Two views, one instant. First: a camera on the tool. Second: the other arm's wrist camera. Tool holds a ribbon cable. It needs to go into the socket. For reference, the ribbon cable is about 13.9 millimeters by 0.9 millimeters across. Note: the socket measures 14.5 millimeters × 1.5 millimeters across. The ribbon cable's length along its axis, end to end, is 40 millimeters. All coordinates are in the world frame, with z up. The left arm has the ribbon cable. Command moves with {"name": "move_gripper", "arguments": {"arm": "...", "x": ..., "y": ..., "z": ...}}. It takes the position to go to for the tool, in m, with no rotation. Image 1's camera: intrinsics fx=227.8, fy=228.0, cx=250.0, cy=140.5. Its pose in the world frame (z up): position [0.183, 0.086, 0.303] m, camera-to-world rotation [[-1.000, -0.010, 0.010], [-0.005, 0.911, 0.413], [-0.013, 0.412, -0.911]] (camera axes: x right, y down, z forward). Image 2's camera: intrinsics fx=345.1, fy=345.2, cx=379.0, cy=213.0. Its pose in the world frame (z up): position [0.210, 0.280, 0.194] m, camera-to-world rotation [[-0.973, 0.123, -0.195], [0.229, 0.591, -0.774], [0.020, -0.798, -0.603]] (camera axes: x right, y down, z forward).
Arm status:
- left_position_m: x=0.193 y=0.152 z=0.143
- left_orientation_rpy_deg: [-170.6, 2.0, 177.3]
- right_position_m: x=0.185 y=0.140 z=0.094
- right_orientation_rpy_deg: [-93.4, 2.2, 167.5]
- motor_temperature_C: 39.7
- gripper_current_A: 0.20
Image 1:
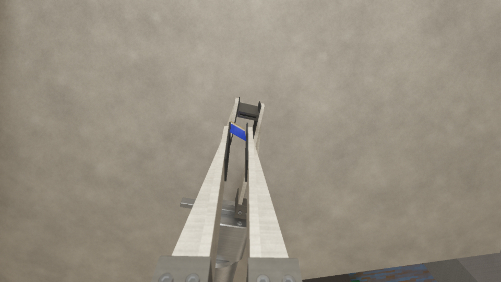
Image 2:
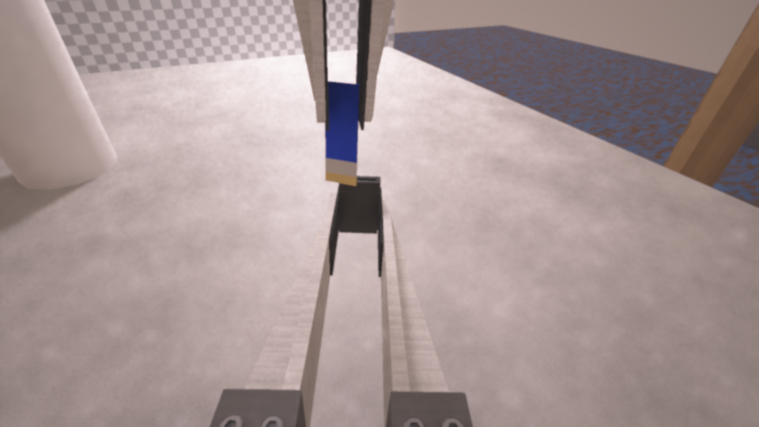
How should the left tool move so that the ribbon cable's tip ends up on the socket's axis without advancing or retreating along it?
{"name": "move_gripper", "arguments": {"arm": "left", "x": 0.183, "y": 0.145, "z": 0.143}}

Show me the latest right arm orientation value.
[-93.4, 2.2, 167.5]

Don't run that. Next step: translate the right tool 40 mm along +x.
{"name": "move_gripper", "arguments": {"arm": "right", "x": 0.225, "y": 0.140, "z": 0.094}}
